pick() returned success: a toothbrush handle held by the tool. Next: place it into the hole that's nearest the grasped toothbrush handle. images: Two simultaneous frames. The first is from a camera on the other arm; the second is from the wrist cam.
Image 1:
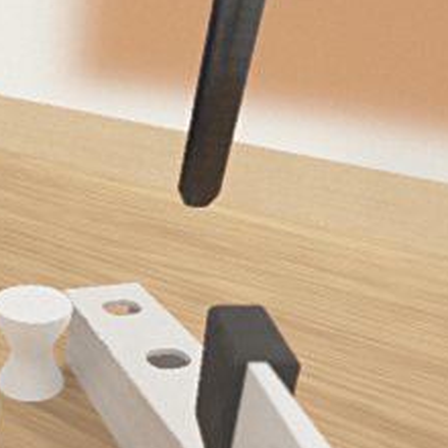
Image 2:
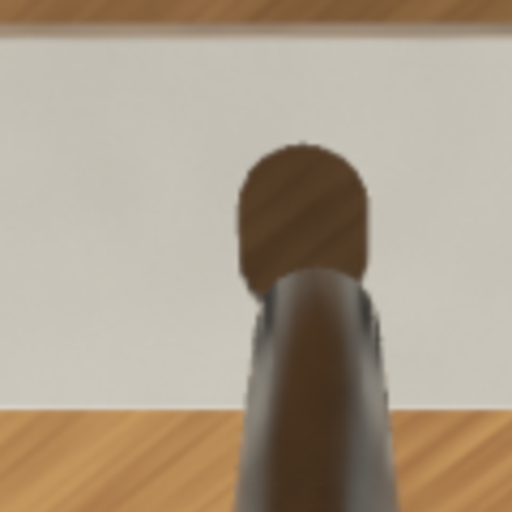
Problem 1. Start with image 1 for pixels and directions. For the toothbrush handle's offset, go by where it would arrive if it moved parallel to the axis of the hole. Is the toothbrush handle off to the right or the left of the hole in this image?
The left
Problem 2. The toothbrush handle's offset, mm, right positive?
-2 mm
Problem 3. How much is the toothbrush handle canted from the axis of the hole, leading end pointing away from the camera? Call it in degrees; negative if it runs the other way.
0
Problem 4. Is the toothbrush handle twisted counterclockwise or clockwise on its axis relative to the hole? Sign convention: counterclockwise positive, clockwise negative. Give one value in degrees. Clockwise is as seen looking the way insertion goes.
0
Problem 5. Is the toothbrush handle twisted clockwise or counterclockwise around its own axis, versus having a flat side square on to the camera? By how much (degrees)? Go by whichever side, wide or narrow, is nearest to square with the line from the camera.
counterclockwise, 36°
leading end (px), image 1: x=195, y=204
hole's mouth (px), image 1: x=168, y=358
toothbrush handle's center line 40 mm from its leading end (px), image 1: x=229, y=44
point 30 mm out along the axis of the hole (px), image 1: x=185, y=281
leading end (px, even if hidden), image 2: x=317, y=347
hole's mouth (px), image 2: x=303, y=234
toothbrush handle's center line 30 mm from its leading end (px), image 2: x=316, y=453
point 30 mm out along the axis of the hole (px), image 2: x=301, y=296
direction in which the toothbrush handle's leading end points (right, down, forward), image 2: [0.00, -0.41, 0.91]
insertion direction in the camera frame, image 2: [0.00, -0.41, 0.91]
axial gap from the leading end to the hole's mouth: 54 mm
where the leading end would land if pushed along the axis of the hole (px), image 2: x=316, y=221
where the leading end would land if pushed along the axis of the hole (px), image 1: x=163, y=356
